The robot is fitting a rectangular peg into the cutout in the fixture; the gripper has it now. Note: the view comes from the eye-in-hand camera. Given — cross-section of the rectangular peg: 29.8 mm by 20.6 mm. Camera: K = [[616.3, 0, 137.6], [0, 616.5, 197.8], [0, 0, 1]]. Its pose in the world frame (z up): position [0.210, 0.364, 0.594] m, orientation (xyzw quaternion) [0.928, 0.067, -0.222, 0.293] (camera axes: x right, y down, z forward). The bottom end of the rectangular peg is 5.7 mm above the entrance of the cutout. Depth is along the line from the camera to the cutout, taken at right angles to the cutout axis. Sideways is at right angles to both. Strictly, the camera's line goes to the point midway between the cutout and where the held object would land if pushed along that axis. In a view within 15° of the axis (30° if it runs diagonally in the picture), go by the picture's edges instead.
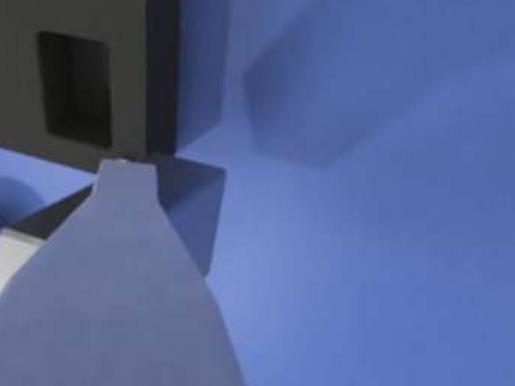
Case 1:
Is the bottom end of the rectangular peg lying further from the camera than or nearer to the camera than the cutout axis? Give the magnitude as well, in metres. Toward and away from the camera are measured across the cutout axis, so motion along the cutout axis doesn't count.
nearer, 0.0015 m

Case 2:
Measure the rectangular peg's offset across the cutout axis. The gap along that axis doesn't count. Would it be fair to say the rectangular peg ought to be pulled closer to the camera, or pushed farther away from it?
pushed

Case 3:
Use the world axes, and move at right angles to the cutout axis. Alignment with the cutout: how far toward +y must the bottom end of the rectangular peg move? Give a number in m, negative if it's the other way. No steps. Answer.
0.0251

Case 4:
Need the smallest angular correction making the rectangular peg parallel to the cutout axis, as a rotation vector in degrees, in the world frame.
[17, -1, 0]

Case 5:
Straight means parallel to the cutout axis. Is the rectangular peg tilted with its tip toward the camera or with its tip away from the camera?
It's tilted 14° with its tip away from the camera.

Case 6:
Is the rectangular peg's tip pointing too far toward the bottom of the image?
Yes

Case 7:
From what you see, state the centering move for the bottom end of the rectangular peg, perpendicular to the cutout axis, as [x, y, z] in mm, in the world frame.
[-34.1, 25.1, 0.0]

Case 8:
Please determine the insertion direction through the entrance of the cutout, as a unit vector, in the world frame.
[0.00, 0.00, -1.00]

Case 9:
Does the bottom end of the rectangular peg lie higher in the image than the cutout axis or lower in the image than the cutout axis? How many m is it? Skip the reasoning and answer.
lower, 0.0423 m

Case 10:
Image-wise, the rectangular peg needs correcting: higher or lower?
Higher

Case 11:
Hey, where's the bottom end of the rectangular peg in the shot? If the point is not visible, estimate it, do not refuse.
(181, 213)

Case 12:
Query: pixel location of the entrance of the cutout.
(74, 92)

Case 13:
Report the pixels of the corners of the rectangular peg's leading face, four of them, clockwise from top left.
(155, 154), (224, 171), (206, 272), (142, 252)

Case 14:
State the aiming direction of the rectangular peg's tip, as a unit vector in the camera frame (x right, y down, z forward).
[0.41, -0.26, 0.87]

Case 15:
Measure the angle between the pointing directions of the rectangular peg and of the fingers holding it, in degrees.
24 deg

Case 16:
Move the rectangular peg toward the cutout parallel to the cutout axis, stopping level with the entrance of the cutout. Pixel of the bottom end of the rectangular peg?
(190, 202)

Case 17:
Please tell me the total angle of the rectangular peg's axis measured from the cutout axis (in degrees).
17 deg
